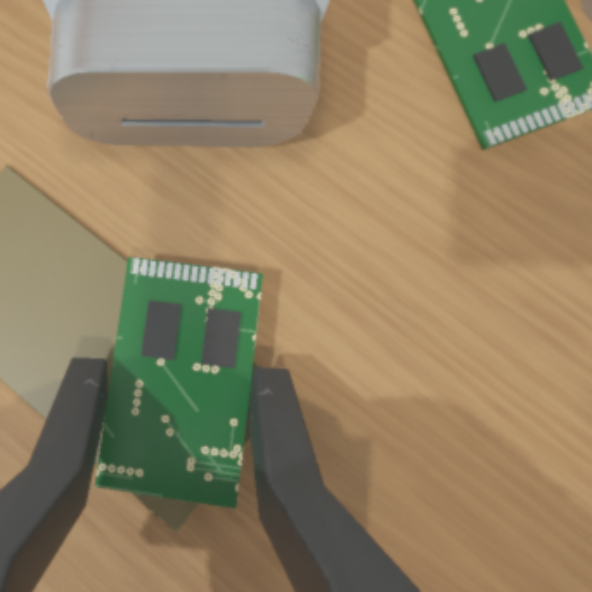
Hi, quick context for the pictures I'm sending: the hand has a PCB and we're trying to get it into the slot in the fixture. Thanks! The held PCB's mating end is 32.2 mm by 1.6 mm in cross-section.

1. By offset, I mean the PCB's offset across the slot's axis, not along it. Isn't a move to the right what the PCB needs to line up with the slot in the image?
No

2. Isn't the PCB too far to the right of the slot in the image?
Yes

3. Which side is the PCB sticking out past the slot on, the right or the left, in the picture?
right

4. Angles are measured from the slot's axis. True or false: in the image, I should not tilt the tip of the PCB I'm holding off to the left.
False

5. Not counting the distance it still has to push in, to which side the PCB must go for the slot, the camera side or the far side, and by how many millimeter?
To the camera side, 5 mm.

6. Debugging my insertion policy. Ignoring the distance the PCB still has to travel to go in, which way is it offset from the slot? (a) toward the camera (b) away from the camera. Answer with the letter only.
b

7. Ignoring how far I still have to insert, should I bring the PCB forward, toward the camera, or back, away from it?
I should bring it forward.
